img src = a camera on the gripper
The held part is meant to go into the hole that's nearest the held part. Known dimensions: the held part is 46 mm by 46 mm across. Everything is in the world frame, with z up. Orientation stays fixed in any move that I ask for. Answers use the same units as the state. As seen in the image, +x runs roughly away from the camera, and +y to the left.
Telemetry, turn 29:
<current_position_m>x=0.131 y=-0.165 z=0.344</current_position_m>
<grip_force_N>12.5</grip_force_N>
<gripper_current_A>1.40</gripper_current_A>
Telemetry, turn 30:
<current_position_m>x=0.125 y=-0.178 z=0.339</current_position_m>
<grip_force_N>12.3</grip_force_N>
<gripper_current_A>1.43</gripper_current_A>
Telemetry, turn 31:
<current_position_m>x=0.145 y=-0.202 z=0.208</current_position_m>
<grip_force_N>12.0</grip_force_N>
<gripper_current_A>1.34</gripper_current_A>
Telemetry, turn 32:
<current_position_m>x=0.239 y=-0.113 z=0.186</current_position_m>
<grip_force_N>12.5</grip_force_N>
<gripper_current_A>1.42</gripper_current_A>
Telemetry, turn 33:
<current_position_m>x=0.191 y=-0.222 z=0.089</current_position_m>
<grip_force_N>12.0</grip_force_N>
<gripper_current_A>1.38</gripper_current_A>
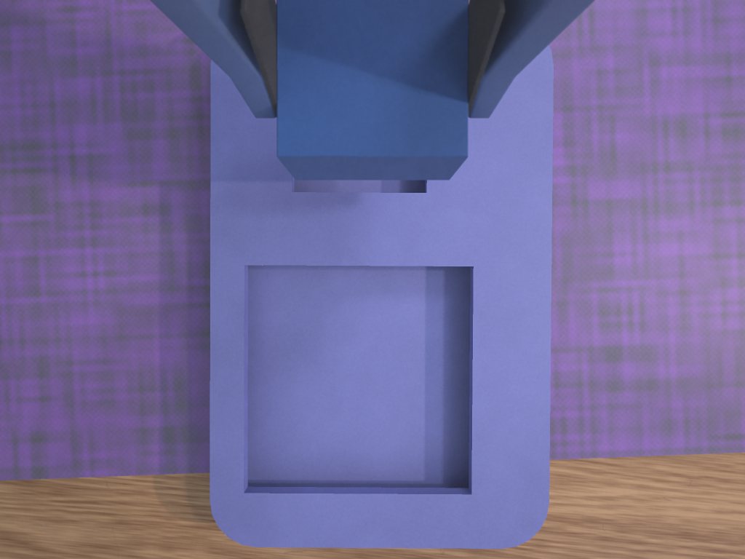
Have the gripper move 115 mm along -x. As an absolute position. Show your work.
Now at x=0.191 y=-0.222 z=0.089
Move by x=-0.115 y=0.000 z=0.000
x: 0.191 - 0.115 = 0.076
y: -0.222 + 0.000 = -0.222
z: 0.089 + 0.000 = 0.089
Answer: x=0.076 y=-0.222 z=0.089

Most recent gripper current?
1.38 A

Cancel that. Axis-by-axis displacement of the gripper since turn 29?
x=0.060 y=-0.057 z=-0.255

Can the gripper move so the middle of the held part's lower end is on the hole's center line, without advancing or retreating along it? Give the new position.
x=0.195 y=-0.217 z=0.089
